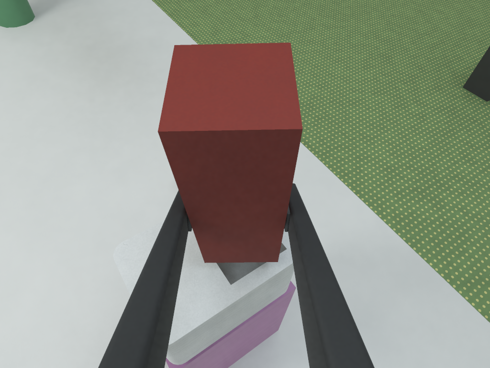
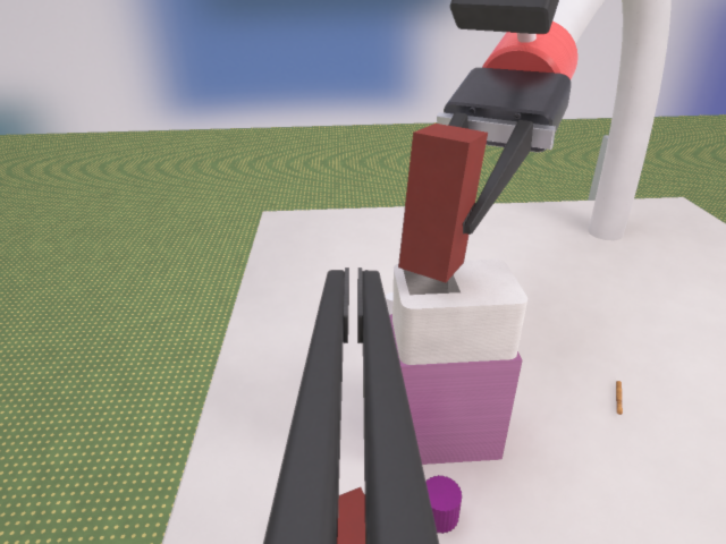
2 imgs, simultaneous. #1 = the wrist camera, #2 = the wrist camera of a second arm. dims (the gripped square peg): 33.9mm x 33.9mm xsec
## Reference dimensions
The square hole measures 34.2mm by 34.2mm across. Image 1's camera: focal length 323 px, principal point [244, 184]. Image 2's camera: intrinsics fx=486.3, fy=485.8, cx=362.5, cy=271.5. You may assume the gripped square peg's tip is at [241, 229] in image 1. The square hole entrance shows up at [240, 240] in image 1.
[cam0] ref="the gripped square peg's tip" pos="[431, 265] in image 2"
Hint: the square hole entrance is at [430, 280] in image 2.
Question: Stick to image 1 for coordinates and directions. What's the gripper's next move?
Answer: Tilt the gripped square peg's top 3° right and 4° away from the camera, pivoting on its leading end. Roll it 34° counterclockwise, as seen from its top. Then push it straight in.
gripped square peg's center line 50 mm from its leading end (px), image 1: [237, 168]
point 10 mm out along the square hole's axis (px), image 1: [241, 230]
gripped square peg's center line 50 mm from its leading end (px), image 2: [442, 194]
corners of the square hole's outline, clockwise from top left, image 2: [402, 268], [449, 266], [460, 292], [409, 295]
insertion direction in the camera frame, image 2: [0.01, 0.85, 0.52]
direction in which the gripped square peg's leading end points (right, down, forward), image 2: [-0.06, 0.87, 0.48]
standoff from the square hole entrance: 11.8 mm
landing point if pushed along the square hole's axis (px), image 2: [430, 280]
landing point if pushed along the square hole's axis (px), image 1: [240, 240]
